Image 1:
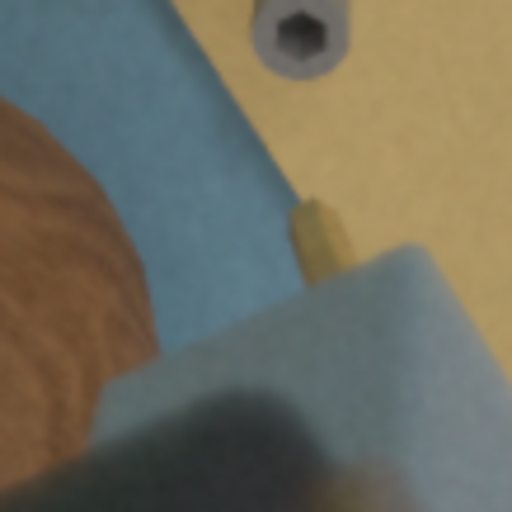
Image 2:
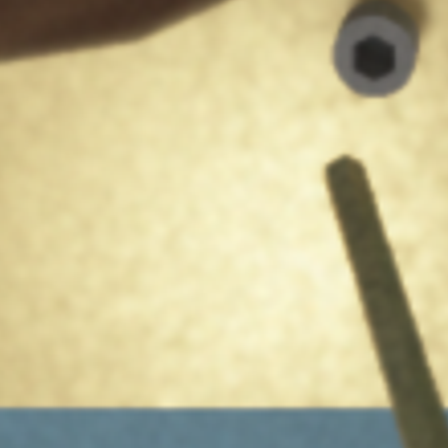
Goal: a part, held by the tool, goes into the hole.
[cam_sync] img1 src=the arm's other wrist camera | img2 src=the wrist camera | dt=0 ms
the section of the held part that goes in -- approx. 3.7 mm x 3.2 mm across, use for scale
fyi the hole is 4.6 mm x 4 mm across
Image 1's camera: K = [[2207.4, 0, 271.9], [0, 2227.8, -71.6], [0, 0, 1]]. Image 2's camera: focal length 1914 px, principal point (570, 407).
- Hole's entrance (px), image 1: (301, 36)
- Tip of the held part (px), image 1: (312, 223)
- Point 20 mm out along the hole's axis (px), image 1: (301, 170)
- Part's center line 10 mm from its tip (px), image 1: (326, 259)
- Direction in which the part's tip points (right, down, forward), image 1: [-0.07, -0.09, 0.99]
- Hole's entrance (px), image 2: (373, 57)
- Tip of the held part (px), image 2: (343, 171)
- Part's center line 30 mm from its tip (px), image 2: (418, 411)
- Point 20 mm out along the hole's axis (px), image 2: (352, 130)
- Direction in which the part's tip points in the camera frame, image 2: [-0.26, -0.65, 0.72]
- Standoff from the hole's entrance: 27.3 mm
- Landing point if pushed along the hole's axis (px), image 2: (374, 66)
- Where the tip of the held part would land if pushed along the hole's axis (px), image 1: (310, 32)

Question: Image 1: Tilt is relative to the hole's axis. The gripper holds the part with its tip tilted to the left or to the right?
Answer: The tip is tilted to the left.

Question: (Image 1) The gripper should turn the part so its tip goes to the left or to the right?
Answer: So the tip goes to the right.

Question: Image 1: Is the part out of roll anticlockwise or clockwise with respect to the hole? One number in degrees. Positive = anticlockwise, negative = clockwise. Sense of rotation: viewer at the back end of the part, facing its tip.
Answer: 0.0

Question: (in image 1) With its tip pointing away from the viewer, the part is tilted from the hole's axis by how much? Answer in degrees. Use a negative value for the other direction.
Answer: +19.9

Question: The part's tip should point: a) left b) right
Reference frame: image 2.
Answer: b
